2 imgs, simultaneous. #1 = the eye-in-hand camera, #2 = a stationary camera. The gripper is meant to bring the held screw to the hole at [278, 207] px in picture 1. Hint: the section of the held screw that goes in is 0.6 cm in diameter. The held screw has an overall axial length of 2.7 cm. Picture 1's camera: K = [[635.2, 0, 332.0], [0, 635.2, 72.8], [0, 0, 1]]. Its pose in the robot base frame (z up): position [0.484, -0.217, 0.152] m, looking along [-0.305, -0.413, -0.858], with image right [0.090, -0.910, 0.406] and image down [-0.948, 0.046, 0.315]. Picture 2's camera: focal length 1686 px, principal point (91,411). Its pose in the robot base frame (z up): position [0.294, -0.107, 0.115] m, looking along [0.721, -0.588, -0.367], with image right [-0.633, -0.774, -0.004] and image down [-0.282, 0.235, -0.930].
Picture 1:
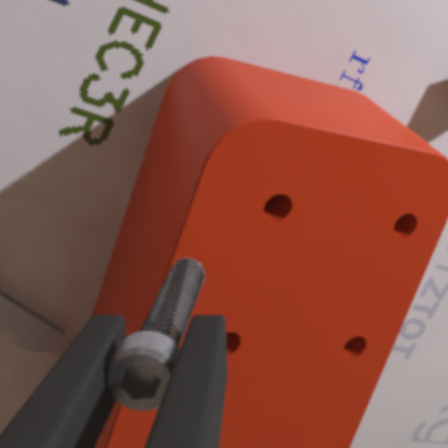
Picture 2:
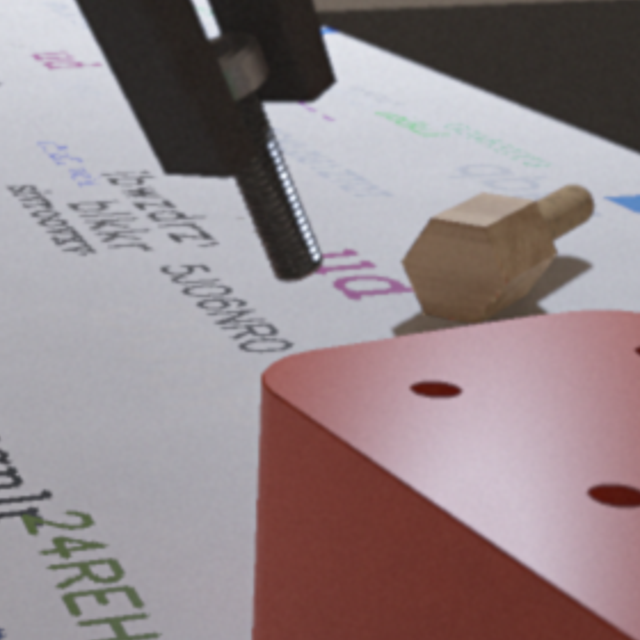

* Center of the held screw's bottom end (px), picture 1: (188,273)
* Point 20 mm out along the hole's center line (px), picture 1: (314,261)
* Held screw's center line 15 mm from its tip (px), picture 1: (165,326)
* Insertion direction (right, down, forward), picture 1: [-0.41, -0.31, 0.86]
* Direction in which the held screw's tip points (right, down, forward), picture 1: [0.00, -0.20, 0.98]
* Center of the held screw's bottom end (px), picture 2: (299,268)
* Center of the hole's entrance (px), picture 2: (436,389)
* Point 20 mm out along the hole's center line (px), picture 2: (448,229)
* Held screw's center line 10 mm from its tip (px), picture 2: (268,192)
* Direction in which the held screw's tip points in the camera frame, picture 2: [0.39, 0.77, 0.50]
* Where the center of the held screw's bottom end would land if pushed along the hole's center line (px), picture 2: (292,430)
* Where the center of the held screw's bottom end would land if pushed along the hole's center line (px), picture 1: (167,215)
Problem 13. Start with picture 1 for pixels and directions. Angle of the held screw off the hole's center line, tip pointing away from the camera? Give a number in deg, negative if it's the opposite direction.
17
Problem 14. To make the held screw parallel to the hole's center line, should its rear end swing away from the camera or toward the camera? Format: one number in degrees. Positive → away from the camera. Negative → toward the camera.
17
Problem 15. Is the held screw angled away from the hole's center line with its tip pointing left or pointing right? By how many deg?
Right, 19 deg
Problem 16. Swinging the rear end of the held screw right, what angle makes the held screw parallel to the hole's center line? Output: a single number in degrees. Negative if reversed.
19
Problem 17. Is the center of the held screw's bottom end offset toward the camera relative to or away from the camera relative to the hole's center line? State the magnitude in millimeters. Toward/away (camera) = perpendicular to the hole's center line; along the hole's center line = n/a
Toward, 11.4 mm
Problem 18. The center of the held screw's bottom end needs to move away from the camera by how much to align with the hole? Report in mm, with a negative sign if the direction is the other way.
11.4
